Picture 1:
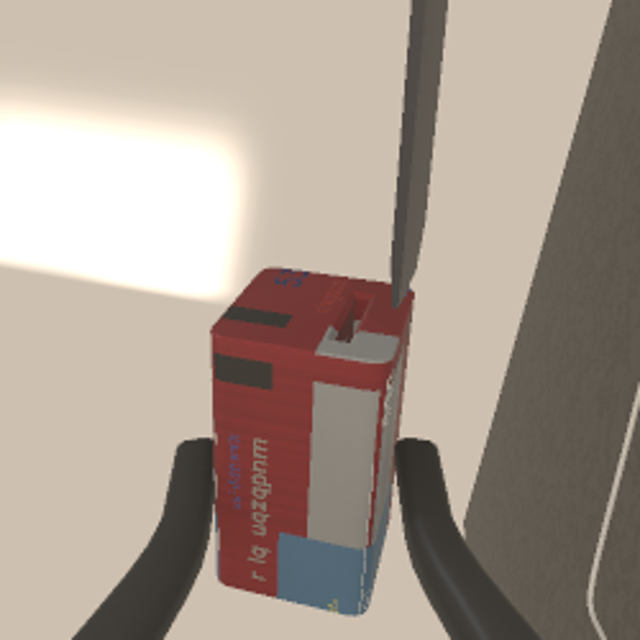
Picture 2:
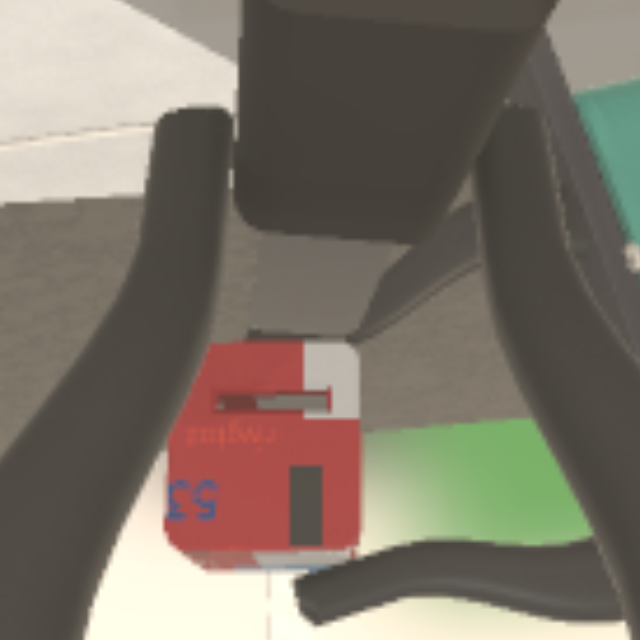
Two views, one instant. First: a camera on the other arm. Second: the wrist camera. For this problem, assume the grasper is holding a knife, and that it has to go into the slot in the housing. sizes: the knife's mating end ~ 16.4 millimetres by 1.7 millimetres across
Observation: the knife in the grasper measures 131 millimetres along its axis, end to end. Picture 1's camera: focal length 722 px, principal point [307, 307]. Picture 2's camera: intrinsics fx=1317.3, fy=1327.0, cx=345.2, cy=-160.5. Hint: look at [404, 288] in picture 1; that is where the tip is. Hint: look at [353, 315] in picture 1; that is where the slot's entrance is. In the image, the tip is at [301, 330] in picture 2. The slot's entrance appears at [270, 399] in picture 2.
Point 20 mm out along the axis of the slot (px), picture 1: [361, 198]

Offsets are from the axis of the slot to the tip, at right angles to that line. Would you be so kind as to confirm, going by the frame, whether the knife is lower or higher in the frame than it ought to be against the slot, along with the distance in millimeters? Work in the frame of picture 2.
Higher, 9 mm

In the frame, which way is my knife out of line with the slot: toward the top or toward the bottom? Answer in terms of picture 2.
top
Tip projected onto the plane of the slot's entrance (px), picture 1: [399, 336]

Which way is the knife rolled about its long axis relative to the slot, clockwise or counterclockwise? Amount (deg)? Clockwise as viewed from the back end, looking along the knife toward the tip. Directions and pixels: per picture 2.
4° clockwise
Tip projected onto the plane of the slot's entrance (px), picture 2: [302, 341]
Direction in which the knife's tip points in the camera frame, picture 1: [-0.01, 0.86, 0.50]
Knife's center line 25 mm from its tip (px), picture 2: [311, 291]
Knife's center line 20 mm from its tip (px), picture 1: [416, 161]
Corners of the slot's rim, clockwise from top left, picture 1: [356, 293], [370, 295], [349, 340], [333, 337]

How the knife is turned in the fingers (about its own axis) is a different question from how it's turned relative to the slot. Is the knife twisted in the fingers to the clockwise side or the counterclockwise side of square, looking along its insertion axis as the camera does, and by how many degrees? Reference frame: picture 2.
the clockwise side, 4 degrees

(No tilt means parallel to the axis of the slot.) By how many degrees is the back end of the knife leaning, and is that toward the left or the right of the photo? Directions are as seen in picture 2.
5°, toward the right.

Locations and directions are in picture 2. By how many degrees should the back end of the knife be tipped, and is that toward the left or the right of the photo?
5°, toward the left.

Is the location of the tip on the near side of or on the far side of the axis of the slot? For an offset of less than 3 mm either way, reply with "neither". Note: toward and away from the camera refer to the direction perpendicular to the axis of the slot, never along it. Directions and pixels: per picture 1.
Near side

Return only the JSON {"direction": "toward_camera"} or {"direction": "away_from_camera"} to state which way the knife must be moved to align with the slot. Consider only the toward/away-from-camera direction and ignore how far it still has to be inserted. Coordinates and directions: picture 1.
{"direction": "away_from_camera"}

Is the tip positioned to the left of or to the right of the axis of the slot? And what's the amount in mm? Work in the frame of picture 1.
8 mm right
